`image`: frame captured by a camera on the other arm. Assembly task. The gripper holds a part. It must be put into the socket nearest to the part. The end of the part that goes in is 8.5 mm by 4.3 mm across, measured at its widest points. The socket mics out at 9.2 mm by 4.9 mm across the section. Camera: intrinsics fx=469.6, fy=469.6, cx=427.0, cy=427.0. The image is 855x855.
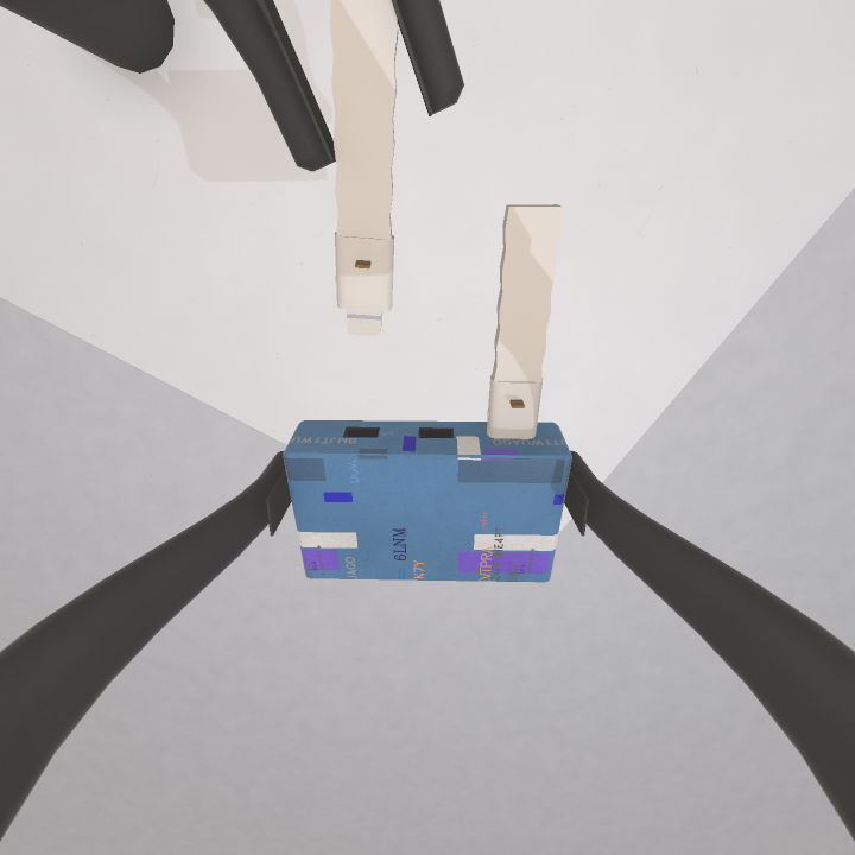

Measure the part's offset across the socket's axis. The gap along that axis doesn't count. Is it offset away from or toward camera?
Away

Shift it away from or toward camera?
Toward

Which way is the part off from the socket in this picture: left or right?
right

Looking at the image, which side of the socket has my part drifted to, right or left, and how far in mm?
Right, 2.9 mm

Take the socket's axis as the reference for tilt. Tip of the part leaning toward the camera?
No

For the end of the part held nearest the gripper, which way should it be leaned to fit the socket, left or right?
left
